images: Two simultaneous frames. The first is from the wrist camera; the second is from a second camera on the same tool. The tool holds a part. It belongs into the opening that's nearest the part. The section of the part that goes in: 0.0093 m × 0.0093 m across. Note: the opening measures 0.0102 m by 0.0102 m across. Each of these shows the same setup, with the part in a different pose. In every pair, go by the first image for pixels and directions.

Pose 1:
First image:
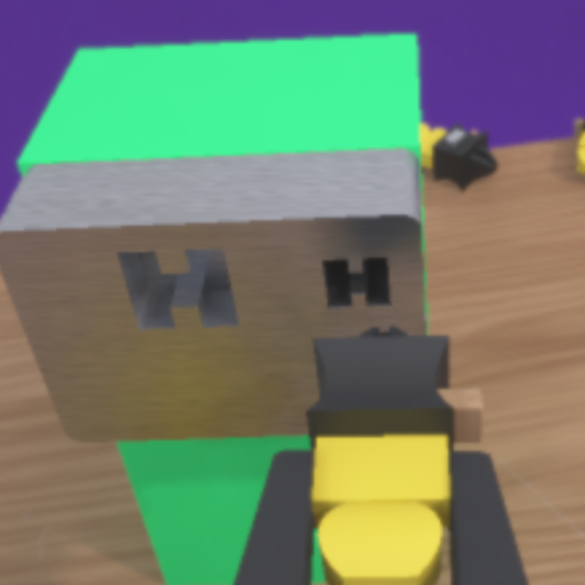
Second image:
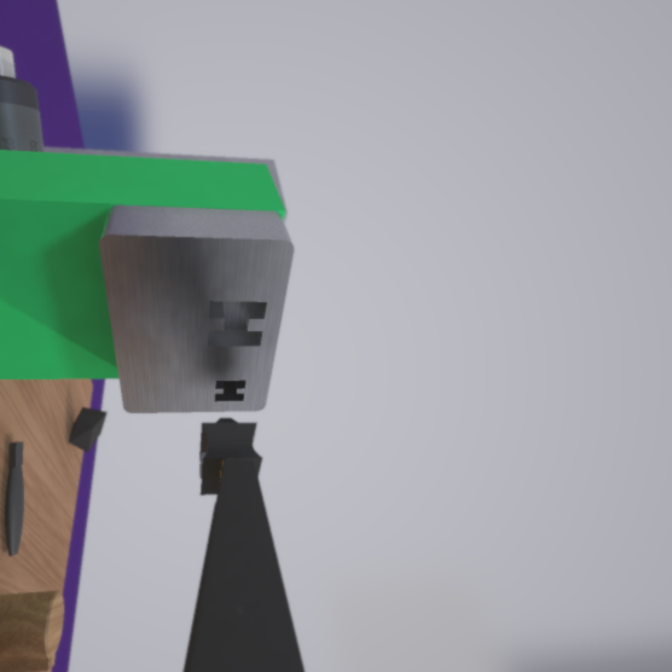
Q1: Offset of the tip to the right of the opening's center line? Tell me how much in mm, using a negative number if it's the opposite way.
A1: 5
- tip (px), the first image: [384, 335]
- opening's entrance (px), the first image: [357, 283]
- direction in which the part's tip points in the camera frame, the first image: [0.00, -0.61, 0.79]

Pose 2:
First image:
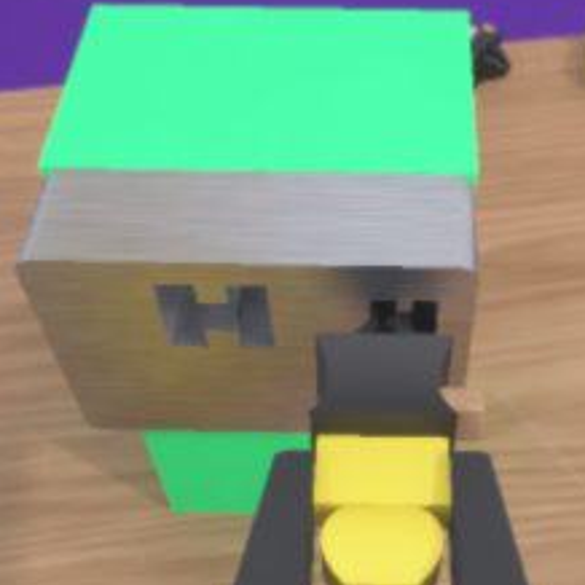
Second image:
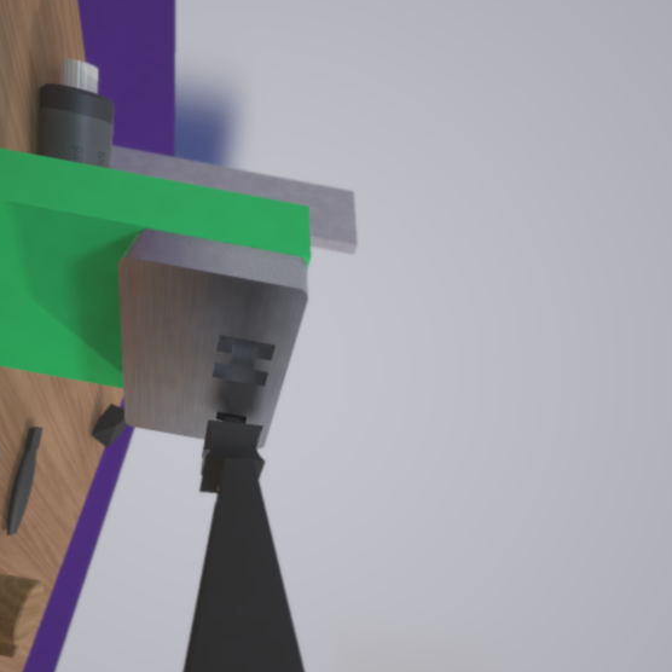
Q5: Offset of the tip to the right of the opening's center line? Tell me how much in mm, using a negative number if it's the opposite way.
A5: -3
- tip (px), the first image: [383, 325]
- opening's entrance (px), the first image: [403, 320]
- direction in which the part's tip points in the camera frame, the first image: [0.00, -0.68, 0.73]

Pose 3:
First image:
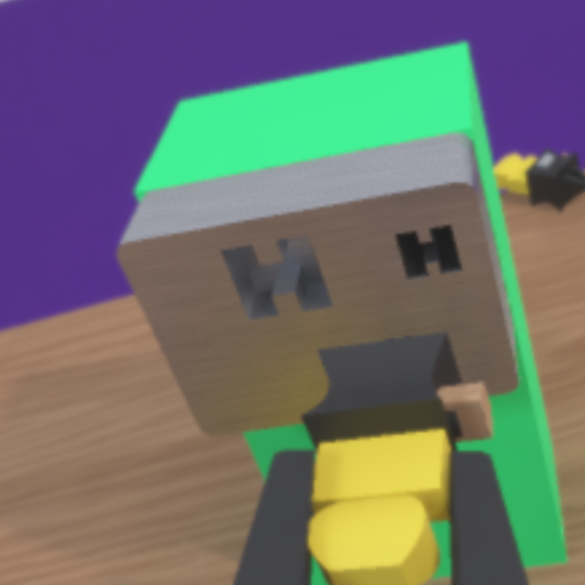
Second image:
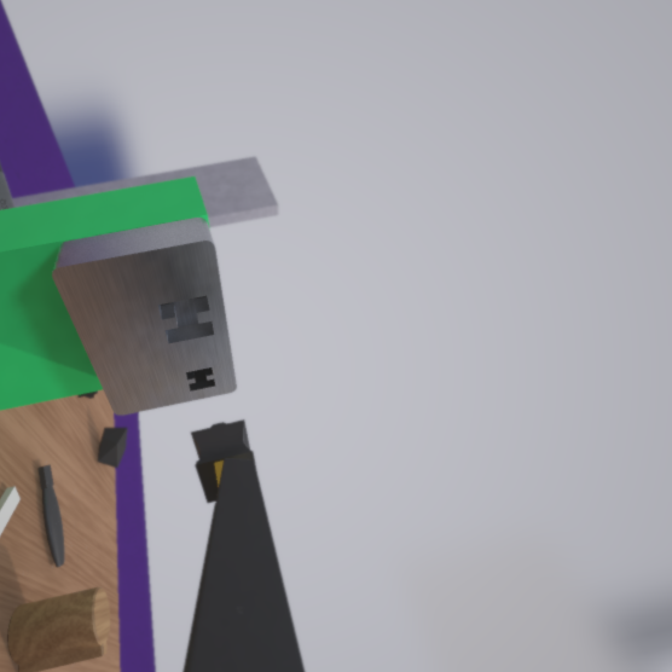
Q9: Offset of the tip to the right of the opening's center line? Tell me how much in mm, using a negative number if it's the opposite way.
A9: -4
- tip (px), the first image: [401, 345]
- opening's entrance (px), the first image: [428, 252]
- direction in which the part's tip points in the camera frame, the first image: [0.10, -0.55, 0.83]

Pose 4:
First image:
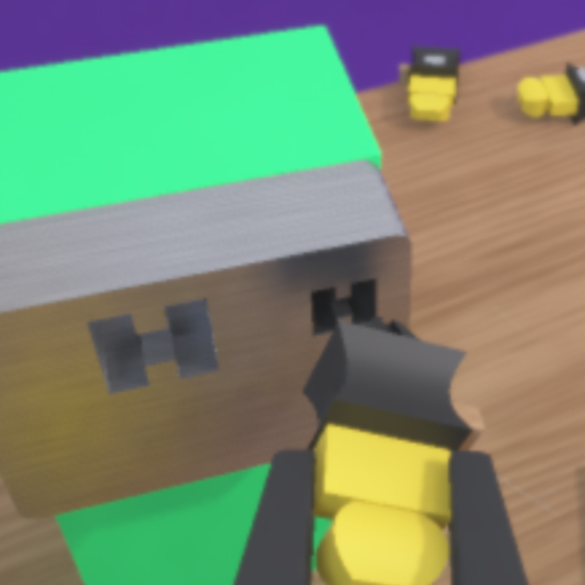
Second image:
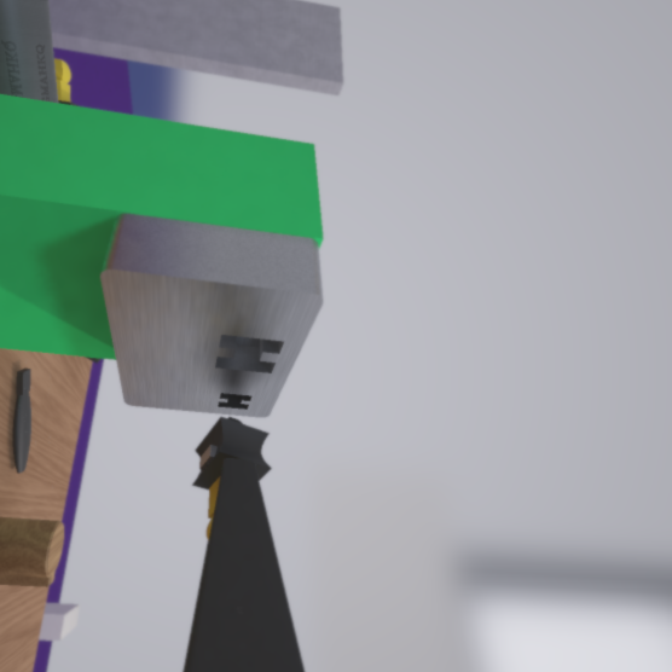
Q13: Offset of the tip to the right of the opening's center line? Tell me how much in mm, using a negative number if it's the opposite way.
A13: 5
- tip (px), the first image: [383, 325]
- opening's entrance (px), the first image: [344, 308]
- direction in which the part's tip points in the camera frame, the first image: [0.00, -0.68, 0.73]

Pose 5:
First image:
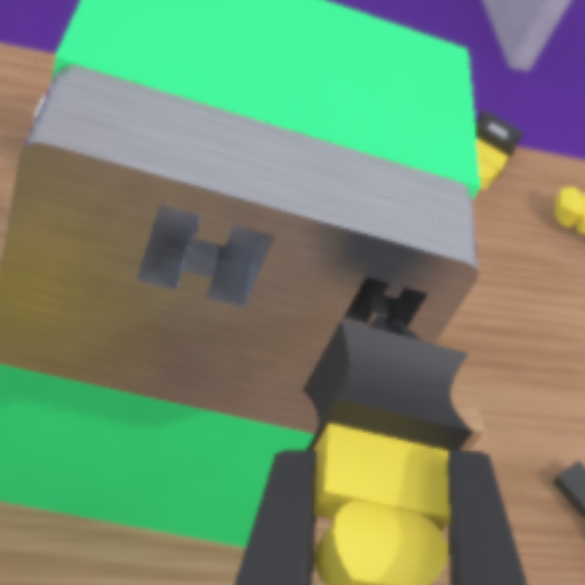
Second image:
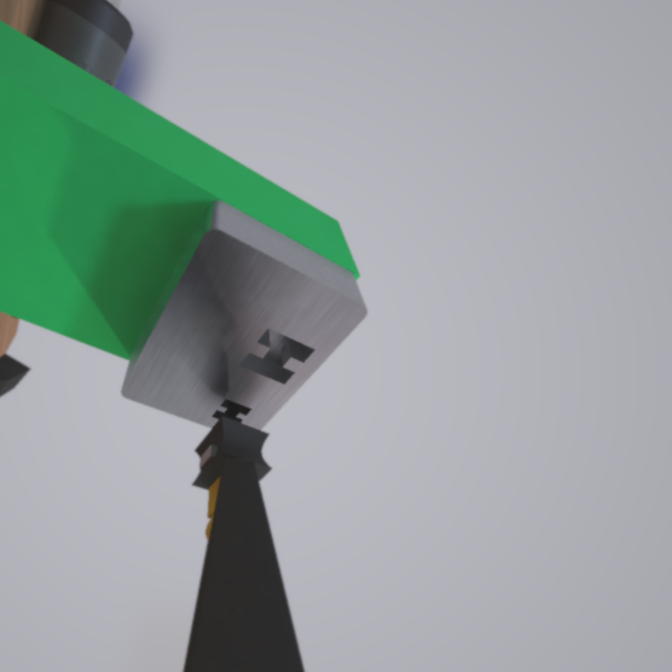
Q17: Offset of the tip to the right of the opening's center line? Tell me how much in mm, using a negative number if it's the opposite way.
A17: 0
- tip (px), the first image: [384, 325]
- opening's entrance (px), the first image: [385, 306]
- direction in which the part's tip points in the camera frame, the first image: [0.01, -0.68, 0.73]
